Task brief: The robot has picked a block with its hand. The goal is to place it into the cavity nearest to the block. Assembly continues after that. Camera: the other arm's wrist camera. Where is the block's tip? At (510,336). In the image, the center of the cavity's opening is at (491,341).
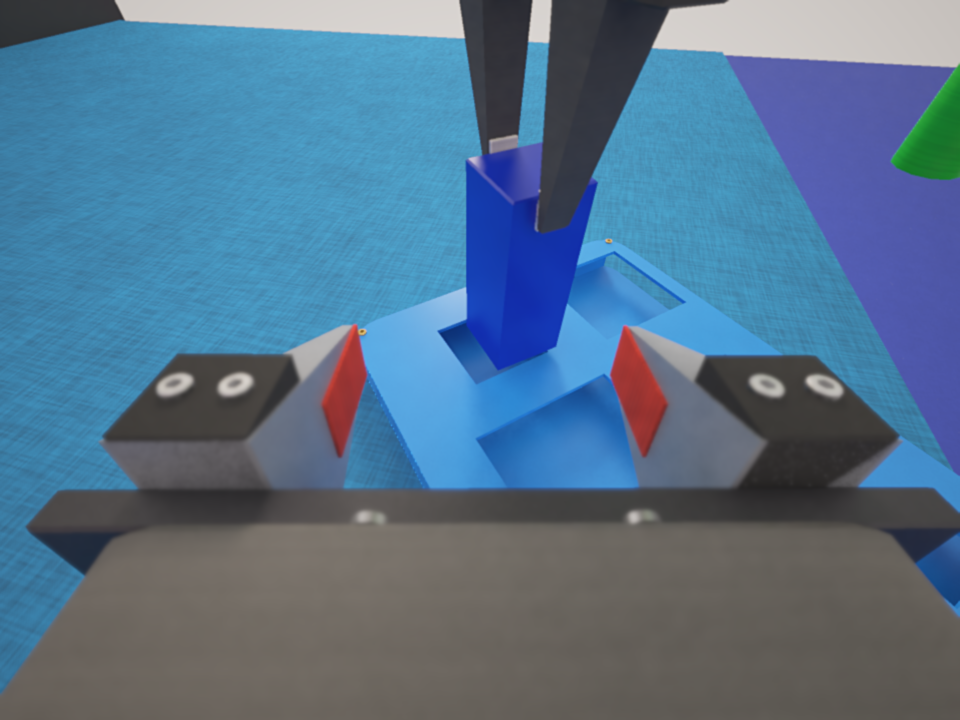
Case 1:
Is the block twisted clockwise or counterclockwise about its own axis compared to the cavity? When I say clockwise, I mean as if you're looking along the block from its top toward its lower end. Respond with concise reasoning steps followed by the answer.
Across its lower end, its midline runs from (482,347) to (536,326)
Matched to the cavity, that would run from (483,348) to (536,325)
So it's rolled about 2° clockwise
Final answer: clockwise
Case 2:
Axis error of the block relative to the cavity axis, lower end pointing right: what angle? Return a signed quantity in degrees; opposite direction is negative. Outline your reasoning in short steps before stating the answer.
Lower end at (510,336)
50 mm back along its center line: (521,242)
If it were straight, that would be at (517,239)
The difference has a component of 3.9 px right
At about 2.78 px/mm, that's 3.9 / 2.78 = 1.4 mm
Its top leans asin(1.4 / 50) = 2° that way, so its lower end points left
Final answer: -2
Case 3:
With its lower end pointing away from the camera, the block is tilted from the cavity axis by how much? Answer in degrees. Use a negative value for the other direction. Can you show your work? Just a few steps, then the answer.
If it were straight, the block would be seen about 45° from end-on
It's seen about 43° from end-on
Its top leans 45 - 43 = 2° toward the camera, so its lower end points away from the camera
Final answer: 2
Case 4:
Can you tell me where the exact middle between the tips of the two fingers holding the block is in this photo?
(524,204)
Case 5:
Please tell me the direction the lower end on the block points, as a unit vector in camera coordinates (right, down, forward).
[-0.02, 0.63, 0.78]
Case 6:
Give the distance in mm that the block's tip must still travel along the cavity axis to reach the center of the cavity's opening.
3.6 mm
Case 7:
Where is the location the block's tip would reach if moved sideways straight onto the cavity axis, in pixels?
(491,335)
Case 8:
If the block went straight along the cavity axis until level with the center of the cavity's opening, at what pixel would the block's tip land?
(509,342)
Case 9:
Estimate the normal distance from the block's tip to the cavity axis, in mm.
8.6 mm
